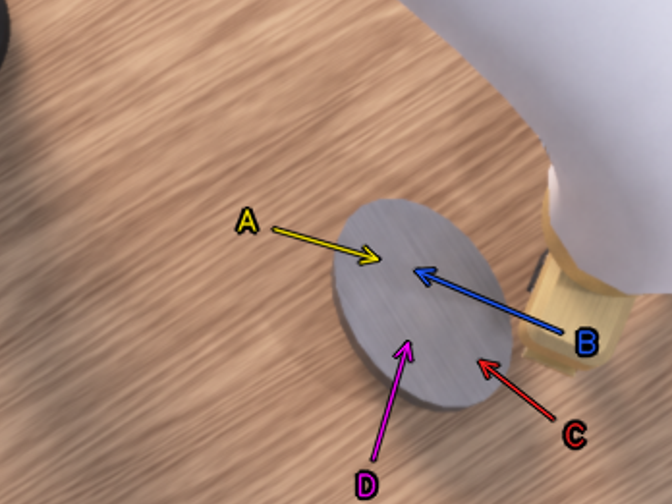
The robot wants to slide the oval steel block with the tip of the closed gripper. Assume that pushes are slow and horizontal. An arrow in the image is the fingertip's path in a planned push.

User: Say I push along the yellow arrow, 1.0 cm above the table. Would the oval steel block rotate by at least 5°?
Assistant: Yes
